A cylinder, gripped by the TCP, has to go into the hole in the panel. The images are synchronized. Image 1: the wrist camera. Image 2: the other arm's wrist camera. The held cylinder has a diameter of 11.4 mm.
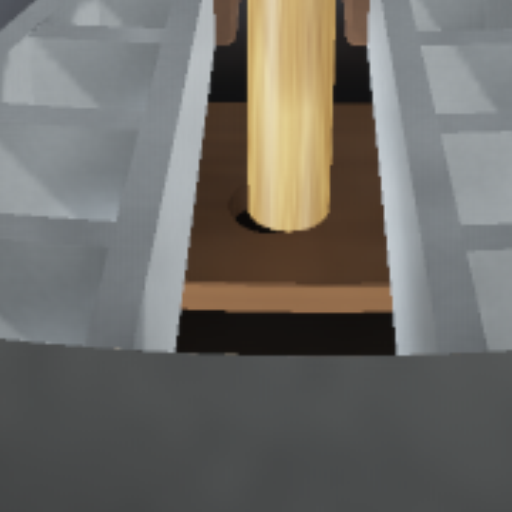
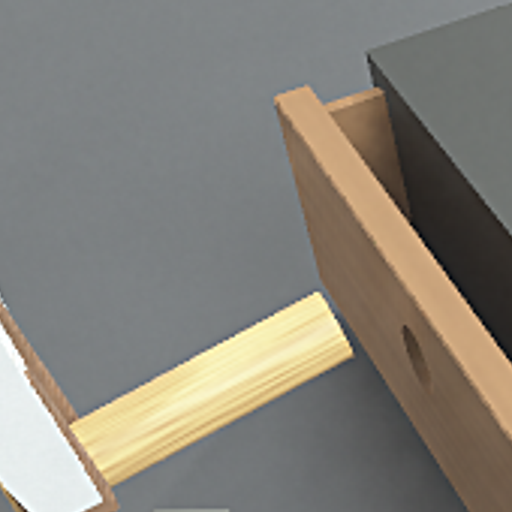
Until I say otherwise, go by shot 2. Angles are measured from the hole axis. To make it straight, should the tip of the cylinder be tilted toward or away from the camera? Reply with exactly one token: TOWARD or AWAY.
AWAY
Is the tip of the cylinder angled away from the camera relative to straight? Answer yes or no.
no
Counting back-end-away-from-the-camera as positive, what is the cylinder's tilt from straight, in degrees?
6 degrees
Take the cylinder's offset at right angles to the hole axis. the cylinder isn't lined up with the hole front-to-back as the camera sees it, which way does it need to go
back, away from the camera
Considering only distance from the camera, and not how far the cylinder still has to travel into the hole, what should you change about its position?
Move it farther from the camera
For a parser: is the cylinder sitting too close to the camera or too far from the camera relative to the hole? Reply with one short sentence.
It is too close to the camera.
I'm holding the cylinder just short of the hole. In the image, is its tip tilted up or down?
Up
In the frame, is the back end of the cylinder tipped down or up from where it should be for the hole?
down
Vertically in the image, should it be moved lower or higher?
Lower
